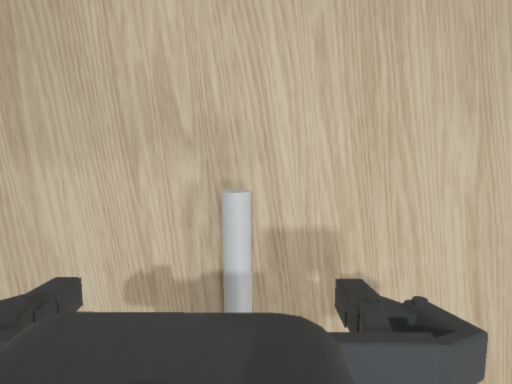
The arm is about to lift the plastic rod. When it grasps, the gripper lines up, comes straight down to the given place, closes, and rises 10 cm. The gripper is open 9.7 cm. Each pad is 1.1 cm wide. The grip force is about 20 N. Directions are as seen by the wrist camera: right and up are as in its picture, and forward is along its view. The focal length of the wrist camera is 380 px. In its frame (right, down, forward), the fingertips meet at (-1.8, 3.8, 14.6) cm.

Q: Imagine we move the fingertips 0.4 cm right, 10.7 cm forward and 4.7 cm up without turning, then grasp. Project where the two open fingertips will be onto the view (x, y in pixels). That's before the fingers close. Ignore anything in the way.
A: (162, 178) and (307, 178)

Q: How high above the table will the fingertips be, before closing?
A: 0.5 cm

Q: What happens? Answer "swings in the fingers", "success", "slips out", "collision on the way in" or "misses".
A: misses

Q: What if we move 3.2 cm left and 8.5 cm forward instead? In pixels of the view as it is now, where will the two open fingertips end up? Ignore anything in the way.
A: (93, 254) and (252, 255)

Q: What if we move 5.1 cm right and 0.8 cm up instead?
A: (213, 271) and (466, 272)

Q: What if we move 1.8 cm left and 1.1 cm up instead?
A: (35, 262) and (287, 263)

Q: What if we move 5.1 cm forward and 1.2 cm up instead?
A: (126, 242) and (313, 243)

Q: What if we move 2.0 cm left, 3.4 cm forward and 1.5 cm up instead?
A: (73, 241) and (278, 242)

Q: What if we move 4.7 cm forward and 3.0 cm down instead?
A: (124, 326) and (315, 327)

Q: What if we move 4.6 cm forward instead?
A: (124, 267) and (315, 268)
